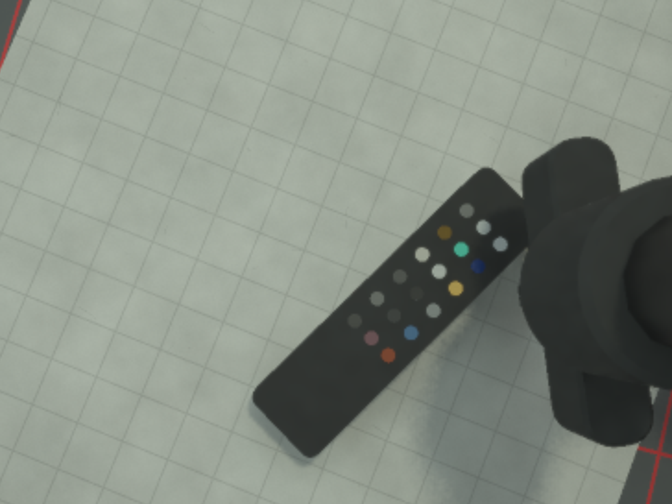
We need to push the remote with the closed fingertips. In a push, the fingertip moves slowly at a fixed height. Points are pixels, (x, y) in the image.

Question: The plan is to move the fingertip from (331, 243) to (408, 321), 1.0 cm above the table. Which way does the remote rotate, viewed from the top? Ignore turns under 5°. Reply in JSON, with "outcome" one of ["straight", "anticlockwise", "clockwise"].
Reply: {"outcome": "straight"}
